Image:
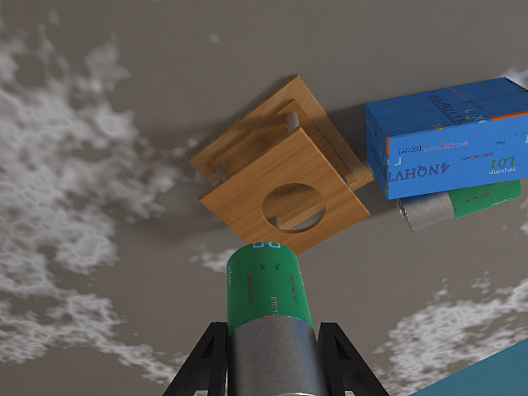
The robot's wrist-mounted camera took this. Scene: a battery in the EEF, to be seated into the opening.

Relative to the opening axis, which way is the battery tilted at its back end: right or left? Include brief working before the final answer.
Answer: Tip at (262, 267)
30 mm back along its center line: (271, 344)
If it were straight, that would be at (262, 344)
The difference has a component of 9.0 px right
At about 3.43 px/mm, that's 9.0 / 3.43 = 2.6 mm
Its back end leans asin(2.6 / 30) = 5° that way, so its tip points left
Final answer: right

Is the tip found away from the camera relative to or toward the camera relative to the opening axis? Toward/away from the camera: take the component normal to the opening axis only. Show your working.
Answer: Tip at (262, 267), opening at (293, 209)
Gap along the axis ≈ 33.7 mm
Pushed straight in, it lands at (262, 209)
Its miss has a component of 2.4 px toward the camera
Scale that way ≈ 1.79 px/mm
Offset = 2.4 / 1.79 = 1.3 mm
Final answer: toward

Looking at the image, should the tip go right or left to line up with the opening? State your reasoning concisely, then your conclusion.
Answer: Tip at (262, 267), opening at (293, 209)
Gap along the axis ≈ 33.7 mm
Pushed straight in, it lands at (262, 209)
Its miss has a component of 31.0 px left
Scale that way ≈ 2.28 px/mm
Offset = 31.0 / 2.28 = 13.6 mm
Final answer: right
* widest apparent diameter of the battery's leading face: 72 px
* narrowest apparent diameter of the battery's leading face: 49 px
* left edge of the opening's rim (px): (261, 211)
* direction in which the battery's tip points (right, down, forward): [-0.09, -0.60, 0.80]
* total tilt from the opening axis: 5 degrees
